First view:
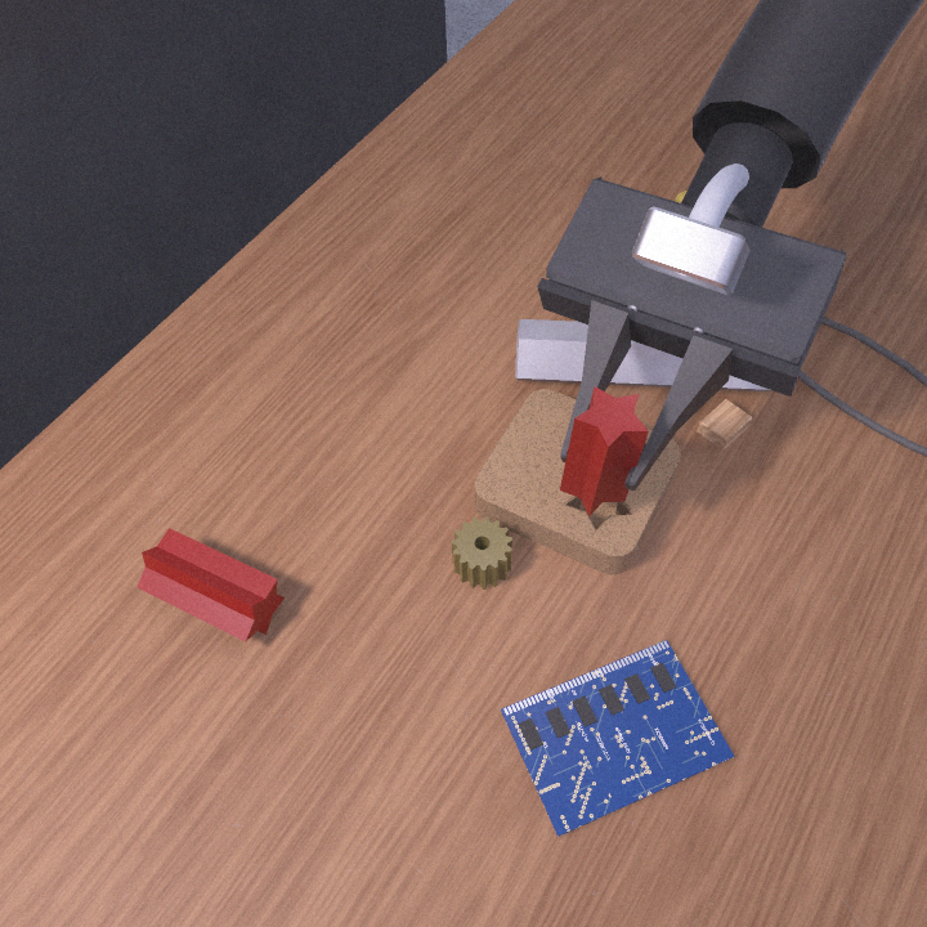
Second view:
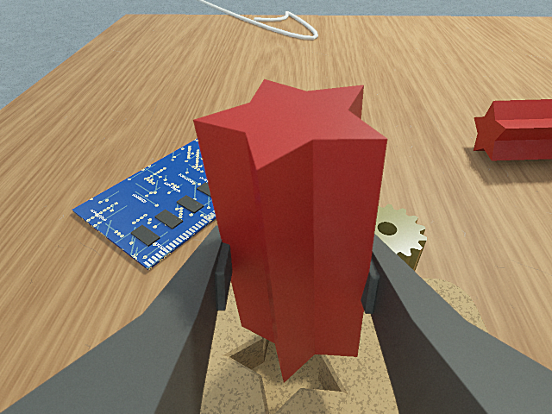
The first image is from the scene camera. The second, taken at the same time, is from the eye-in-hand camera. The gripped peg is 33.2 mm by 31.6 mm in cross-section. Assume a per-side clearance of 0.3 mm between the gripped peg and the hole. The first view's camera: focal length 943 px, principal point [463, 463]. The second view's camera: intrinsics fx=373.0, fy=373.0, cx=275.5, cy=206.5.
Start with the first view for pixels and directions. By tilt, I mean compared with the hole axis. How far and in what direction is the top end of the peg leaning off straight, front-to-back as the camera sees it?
2° toward the camera
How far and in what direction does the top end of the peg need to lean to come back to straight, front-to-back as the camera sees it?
2° away from the camera
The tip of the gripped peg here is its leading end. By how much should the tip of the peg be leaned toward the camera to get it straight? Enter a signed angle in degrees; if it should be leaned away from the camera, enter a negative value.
2°
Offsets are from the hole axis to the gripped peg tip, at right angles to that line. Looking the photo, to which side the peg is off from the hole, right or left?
Left
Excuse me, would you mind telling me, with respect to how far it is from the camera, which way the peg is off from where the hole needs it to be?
Too near the camera
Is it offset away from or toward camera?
Toward
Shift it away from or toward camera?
Away
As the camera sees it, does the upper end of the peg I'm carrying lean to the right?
Yes
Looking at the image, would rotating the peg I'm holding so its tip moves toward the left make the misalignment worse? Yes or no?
Yes
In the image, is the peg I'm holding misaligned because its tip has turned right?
No
